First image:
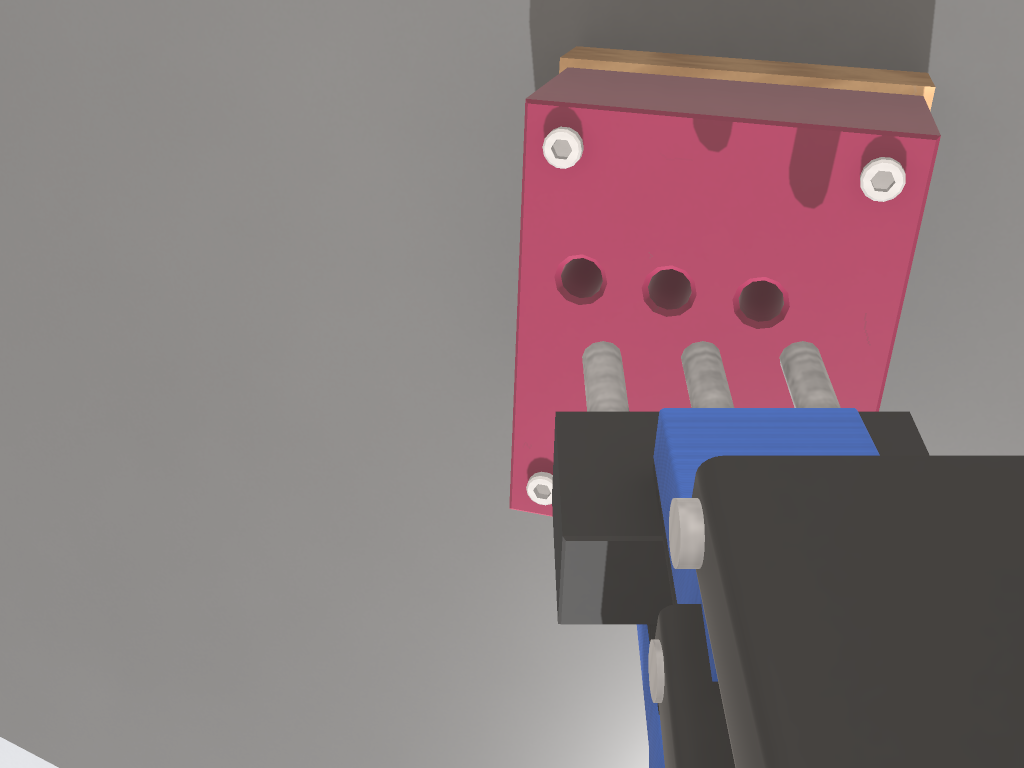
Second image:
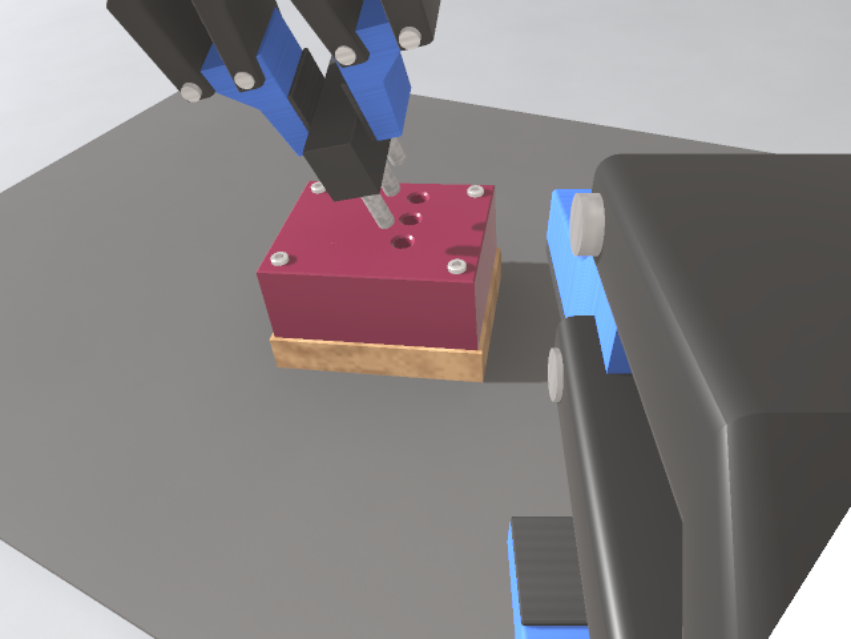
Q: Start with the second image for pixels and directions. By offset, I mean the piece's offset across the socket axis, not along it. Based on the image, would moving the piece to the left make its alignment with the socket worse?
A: Yes
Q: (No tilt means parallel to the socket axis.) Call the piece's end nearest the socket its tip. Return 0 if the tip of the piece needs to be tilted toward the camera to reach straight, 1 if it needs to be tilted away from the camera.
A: 0
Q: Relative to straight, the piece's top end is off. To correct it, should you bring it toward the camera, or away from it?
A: away
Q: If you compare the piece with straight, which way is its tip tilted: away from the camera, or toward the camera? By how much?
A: Away from the camera, 12.1 degrees
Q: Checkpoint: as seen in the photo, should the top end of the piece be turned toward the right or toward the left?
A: right
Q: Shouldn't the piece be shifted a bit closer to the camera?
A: No
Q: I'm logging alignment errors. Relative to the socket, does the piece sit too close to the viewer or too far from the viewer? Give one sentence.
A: It sits too close to the viewer.
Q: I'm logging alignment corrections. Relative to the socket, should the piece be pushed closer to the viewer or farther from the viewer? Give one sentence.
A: It should be pushed farther from the viewer.
